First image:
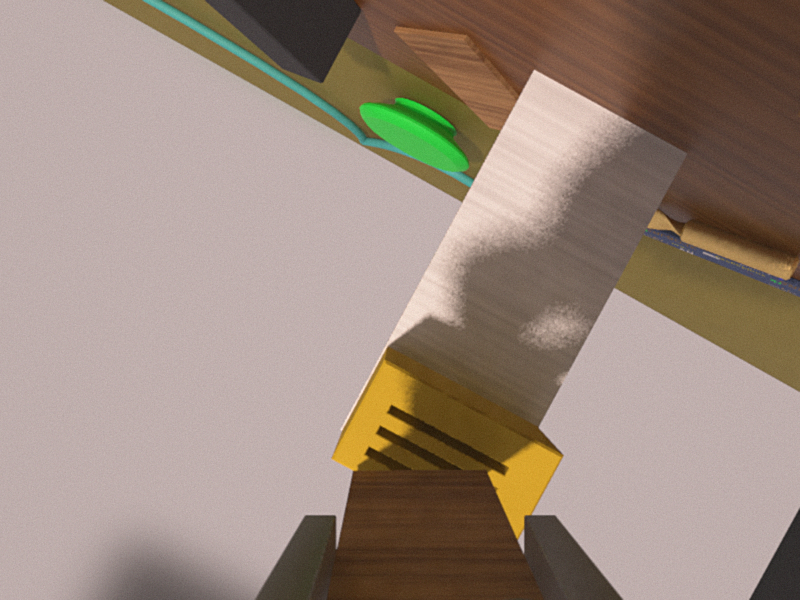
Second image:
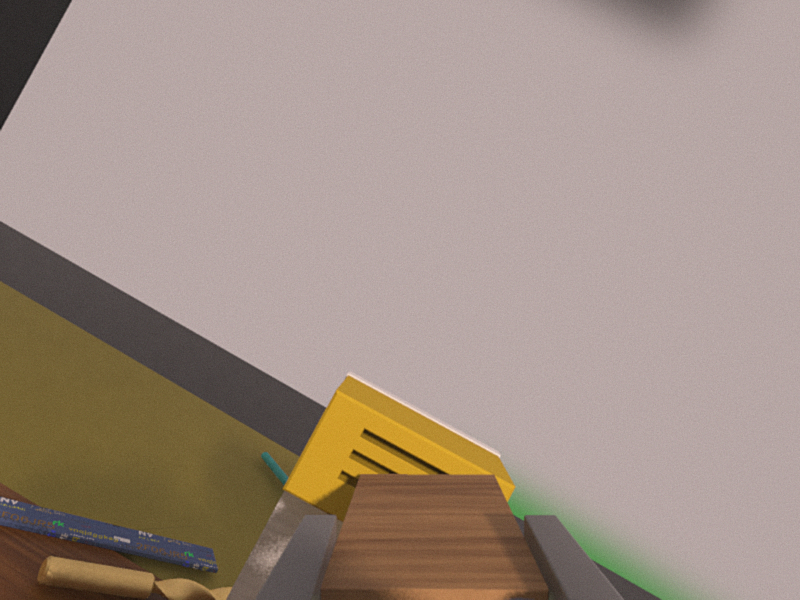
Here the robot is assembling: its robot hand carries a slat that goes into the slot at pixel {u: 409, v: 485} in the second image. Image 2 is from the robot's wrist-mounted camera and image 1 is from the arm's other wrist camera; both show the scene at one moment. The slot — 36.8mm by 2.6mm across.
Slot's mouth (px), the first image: [437, 461]
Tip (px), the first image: [419, 473]
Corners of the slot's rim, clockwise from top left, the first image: [380, 425], [498, 488], [493, 496], [375, 433]
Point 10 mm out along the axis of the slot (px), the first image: [439, 472]
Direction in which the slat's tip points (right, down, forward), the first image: [-0.02, -0.04, 1.00]
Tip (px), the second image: [427, 477]
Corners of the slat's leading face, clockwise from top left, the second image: [360, 473], [494, 474], [494, 482], [360, 481]
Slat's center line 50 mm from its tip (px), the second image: [431, 546]
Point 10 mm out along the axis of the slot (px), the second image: [409, 497]
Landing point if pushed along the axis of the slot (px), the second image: [427, 475]
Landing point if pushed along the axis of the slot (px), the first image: [419, 471]
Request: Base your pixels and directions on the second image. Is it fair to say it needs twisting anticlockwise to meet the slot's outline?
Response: No
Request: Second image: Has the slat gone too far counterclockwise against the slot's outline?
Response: Yes
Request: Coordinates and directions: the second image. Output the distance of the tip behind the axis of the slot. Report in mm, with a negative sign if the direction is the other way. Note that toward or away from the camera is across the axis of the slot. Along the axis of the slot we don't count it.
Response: -2.6
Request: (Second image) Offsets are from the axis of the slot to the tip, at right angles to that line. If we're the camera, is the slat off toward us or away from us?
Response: toward us
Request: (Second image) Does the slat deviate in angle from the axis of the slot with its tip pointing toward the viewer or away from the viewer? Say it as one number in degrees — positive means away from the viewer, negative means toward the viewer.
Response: 1
